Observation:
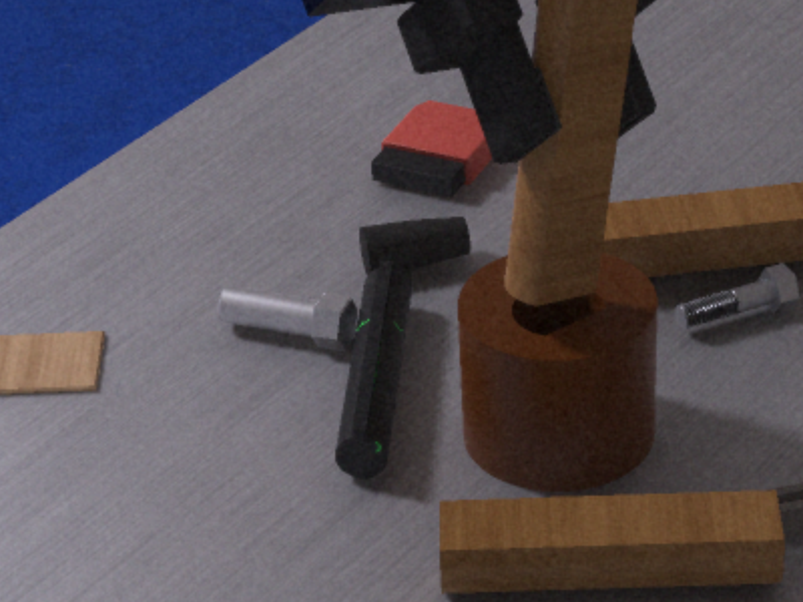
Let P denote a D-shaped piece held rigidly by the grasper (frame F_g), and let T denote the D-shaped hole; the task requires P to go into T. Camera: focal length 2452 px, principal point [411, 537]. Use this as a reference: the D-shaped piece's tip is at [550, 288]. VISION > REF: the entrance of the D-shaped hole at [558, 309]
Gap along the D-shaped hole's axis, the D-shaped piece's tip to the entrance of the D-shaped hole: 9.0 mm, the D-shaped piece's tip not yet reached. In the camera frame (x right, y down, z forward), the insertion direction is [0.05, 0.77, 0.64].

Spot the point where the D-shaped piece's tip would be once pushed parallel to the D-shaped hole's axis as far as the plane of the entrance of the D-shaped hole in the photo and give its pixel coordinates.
[550, 315]
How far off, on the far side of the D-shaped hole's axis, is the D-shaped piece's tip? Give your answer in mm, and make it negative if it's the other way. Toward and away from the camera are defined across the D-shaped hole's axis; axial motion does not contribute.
-3
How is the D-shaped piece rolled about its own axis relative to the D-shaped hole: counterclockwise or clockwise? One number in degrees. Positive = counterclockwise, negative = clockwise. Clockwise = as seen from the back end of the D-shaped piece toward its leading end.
0
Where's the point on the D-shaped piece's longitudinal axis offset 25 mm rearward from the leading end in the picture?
[561, 204]
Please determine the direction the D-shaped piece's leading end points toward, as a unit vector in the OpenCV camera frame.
[-0.09, 0.86, 0.51]
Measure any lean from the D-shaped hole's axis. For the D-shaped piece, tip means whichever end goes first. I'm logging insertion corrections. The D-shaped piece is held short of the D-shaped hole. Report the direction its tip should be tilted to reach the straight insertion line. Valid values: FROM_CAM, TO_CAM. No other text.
FROM_CAM
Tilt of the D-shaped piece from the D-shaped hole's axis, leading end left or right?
left
